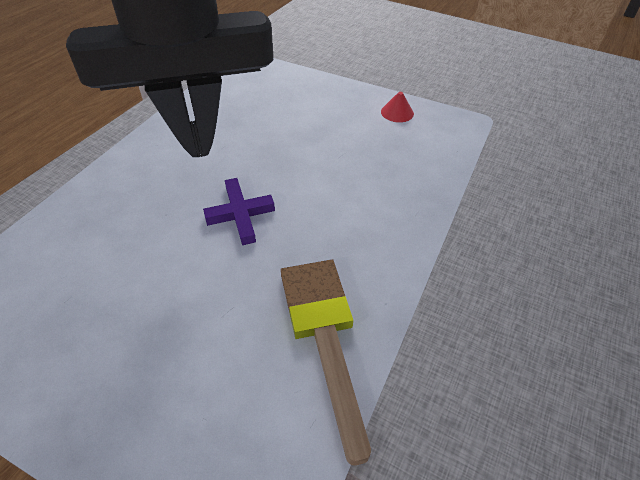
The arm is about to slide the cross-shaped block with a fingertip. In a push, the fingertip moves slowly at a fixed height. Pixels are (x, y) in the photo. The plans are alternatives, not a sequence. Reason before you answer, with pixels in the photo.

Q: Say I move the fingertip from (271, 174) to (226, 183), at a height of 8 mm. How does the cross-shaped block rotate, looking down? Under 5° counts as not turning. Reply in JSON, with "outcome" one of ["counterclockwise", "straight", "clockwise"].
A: Center of mass: (239, 209)
Looking along the push, its line passes 44 mm right of the center of mass.
Pushing on the right turns it counterclockwise.
Answer: {"outcome": "counterclockwise"}

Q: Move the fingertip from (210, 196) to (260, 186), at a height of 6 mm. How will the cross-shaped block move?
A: Center of mass: (239, 209)
Looking along the push, its line passes 31 mm left of the center of mass.
Pushing on the left turns it clockwise.
Answer: It slides, and turns clockwise by about 50° (seen from above).

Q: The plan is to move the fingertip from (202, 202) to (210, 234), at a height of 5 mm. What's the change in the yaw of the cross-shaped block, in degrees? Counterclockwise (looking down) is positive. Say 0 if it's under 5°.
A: Center of mass: (239, 209)
Looking along the push, its line passes 36 mm right of the center of mass.
Pushing on the right turns it counterclockwise.
Answer: 39

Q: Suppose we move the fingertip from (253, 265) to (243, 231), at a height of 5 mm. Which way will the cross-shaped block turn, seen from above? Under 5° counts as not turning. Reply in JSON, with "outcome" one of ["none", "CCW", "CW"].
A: Center of mass: (239, 209)
Looking along the push, its line passes 2 mm left of the center of mass.
That leaves almost no lever to turn it.
Answer: {"outcome": "none"}

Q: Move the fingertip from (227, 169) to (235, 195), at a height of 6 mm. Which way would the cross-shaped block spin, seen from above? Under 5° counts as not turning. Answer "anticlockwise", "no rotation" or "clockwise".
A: Center of mass: (239, 209)
The line of the push goes through the center of mass.
That leaves almost no lever to turn it.
Answer: no rotation

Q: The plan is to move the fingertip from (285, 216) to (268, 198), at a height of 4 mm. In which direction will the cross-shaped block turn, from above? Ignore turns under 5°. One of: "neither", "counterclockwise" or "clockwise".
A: Center of mass: (239, 209)
Looking along the push, its line passes 35 mm right of the center of mass.
Pushing on the right turns it counterclockwise.
Answer: counterclockwise
